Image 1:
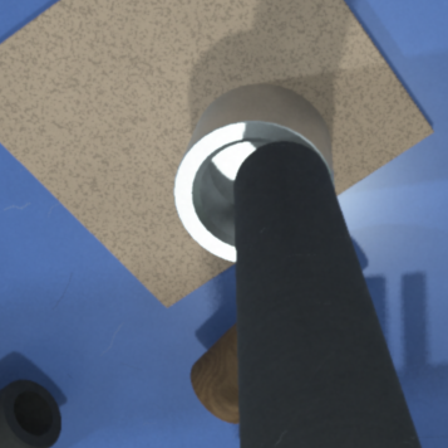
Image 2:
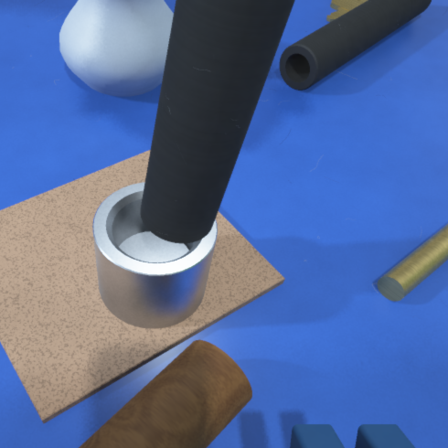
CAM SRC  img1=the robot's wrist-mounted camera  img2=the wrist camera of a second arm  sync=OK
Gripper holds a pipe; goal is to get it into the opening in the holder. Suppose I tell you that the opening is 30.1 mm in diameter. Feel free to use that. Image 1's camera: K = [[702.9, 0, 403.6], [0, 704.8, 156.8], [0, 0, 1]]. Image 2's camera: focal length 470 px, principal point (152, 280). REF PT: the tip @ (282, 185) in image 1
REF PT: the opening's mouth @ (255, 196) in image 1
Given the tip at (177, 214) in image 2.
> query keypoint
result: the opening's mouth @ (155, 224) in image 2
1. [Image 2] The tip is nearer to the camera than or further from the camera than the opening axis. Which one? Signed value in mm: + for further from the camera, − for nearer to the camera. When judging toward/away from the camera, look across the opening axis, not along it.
4.0
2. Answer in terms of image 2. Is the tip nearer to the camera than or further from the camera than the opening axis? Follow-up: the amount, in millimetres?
Further, 4.0 mm
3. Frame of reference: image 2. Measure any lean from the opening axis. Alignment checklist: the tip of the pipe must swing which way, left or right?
right
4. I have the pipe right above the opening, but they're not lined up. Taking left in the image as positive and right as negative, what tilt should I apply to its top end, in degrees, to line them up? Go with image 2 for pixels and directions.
6°
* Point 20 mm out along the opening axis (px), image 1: (249, 231)
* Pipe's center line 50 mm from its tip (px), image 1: (300, 284)
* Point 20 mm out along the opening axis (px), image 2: (157, 181)
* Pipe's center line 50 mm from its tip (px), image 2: (211, 83)
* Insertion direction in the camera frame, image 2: [-0.03, 0.58, 0.82]
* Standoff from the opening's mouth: 1.5 mm
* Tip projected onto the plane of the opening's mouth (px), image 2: (176, 217)
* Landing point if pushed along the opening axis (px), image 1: (282, 183)
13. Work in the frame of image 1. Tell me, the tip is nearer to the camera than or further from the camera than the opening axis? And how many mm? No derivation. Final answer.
Nearer, 4.7 mm
